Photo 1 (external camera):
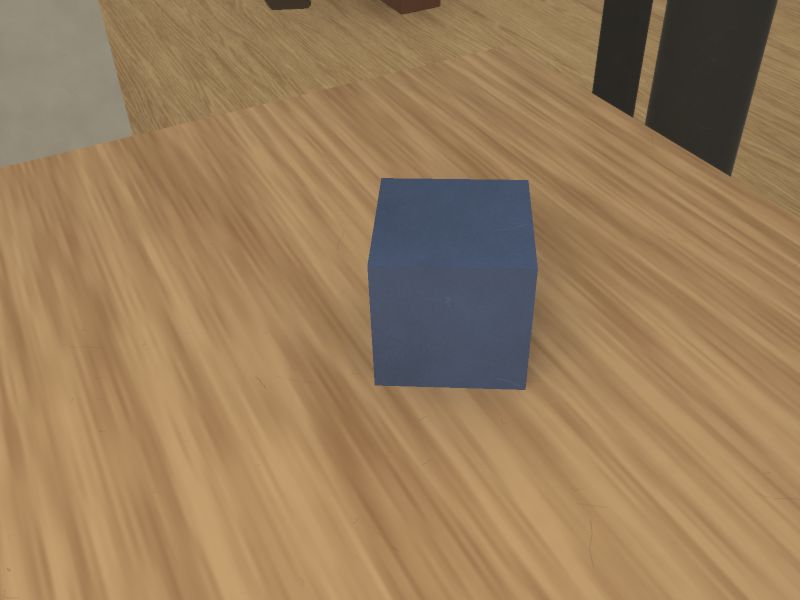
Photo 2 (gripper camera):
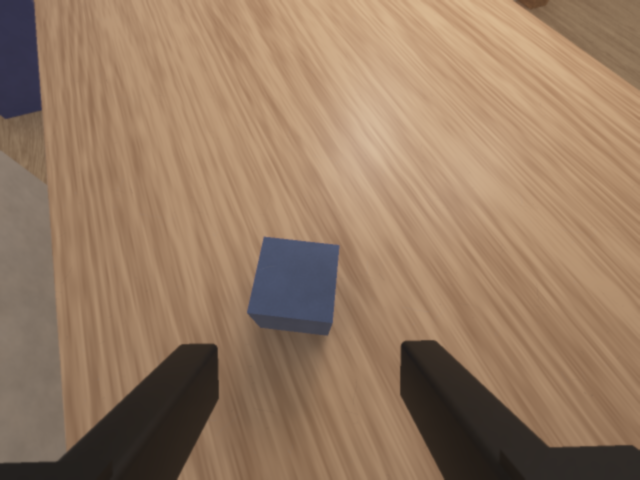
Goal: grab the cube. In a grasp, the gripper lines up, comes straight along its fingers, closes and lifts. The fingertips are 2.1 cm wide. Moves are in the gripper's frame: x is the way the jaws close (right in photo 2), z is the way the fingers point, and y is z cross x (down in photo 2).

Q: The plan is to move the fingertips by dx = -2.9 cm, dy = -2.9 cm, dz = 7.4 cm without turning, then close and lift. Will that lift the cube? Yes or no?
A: No

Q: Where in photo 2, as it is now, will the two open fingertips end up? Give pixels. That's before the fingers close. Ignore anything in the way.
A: [207, 260] and [313, 259]

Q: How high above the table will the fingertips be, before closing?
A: 4.7 cm
